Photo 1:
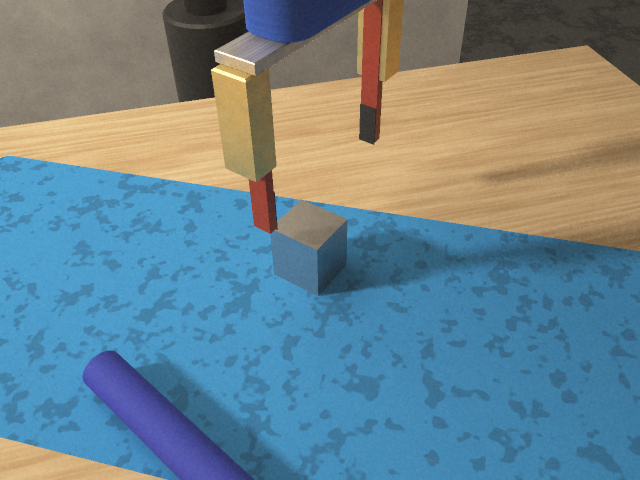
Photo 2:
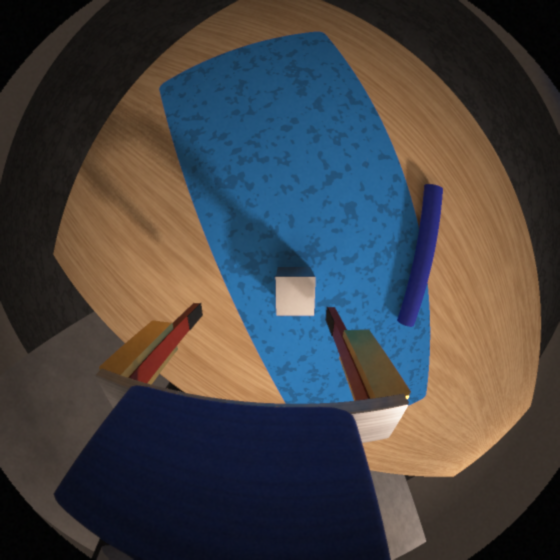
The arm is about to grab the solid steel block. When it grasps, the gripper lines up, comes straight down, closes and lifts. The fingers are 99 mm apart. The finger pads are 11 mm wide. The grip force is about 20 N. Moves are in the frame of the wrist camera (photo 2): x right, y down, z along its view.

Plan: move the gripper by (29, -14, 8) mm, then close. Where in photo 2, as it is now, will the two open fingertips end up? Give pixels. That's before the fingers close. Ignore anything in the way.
(238, 291) and (357, 294)

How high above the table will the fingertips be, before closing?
37 mm

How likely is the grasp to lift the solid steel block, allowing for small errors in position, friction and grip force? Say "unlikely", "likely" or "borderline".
borderline

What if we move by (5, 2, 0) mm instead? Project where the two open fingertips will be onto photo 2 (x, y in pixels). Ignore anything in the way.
(207, 312) and (331, 315)

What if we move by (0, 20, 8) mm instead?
(206, 331) and (323, 335)

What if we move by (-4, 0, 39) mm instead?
(212, 303) and (313, 306)

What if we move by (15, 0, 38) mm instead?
(230, 304) and (332, 306)

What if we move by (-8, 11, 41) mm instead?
(209, 313) and (308, 317)

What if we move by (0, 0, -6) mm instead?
(199, 309) and (327, 314)

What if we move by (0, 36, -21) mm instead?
(195, 359) and (330, 366)
